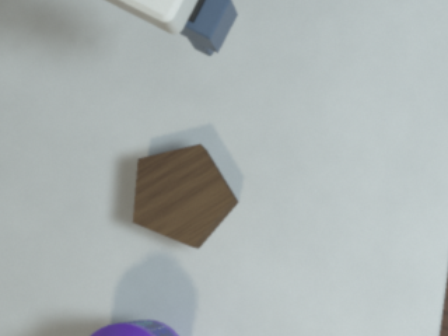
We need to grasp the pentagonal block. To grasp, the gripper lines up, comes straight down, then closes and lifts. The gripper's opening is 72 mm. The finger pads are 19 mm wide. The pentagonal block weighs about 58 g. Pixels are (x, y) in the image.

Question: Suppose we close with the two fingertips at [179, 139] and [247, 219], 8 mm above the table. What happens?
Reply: It's held firmly, and lifts cleanly.
